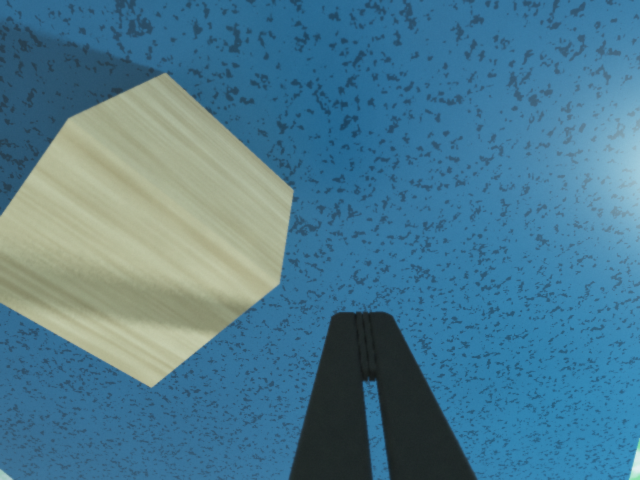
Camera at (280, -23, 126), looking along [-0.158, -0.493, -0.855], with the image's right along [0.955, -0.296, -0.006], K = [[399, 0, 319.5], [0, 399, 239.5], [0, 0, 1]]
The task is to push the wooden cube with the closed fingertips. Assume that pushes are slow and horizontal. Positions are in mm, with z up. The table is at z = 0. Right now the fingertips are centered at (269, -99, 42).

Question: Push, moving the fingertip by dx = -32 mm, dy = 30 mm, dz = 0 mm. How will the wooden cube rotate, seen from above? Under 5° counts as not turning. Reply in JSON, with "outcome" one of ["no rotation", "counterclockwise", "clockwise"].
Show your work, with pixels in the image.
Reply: The push goes from (361, 316) to (211, 258).
In the image, it goes mostly left.
The center of mass is at (158, 225). Projected to the push's height, it's at (137, 255).
The push's line passes above the center of mass.
Pushing left, above the center of mass, turns it counterclockwise.
Answer: {"outcome": "counterclockwise"}
